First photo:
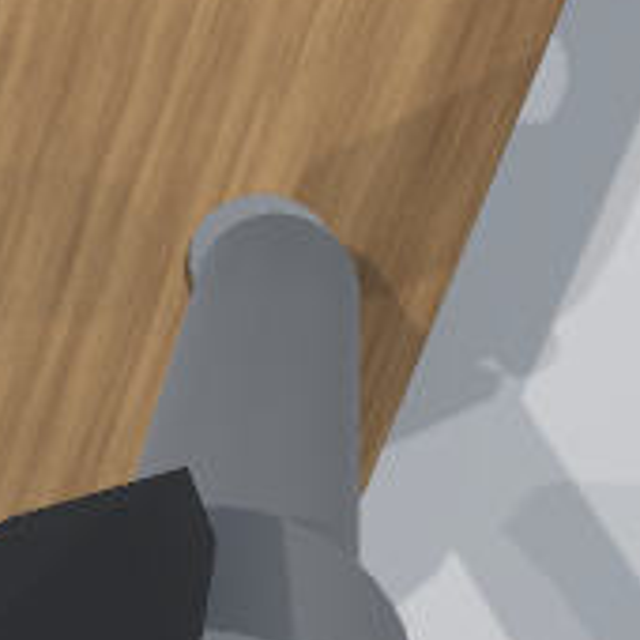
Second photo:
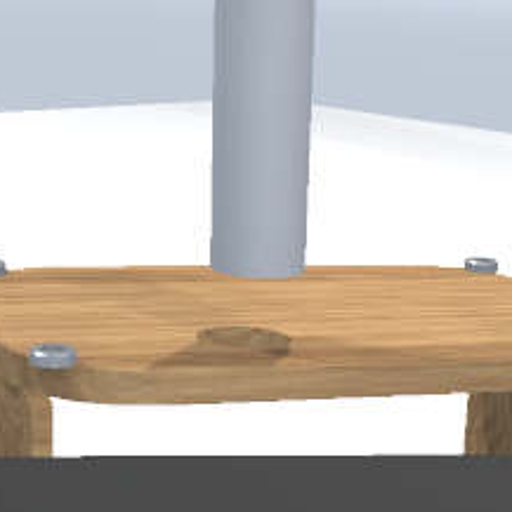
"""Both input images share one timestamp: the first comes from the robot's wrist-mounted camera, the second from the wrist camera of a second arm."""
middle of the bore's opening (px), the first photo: [262, 271]
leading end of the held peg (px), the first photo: [277, 293]
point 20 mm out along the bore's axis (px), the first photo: [250, 326]
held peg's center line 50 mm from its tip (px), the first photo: [246, 495]
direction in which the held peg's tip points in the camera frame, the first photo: [-0.02, -0.31, 0.95]
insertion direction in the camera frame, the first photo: [-0.01, -0.29, 0.96]
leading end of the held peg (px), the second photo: [257, 268]
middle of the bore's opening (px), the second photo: [243, 337]
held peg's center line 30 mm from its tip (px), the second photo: [263, 63]
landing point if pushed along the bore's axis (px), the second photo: [255, 339]
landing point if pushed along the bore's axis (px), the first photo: [282, 264]

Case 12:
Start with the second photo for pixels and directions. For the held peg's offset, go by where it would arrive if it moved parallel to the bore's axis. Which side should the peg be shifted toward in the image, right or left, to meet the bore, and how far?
Left, 2 mm

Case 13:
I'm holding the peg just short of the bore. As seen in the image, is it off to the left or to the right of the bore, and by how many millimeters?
To the right, 2 mm

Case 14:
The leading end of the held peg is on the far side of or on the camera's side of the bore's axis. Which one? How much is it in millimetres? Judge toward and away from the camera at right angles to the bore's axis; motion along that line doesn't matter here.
camera's side, 1 mm

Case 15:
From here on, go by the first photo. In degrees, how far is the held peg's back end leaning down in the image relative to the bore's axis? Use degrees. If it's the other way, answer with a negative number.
+1.0

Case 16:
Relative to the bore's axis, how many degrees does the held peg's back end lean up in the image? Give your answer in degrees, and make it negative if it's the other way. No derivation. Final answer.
-1.0
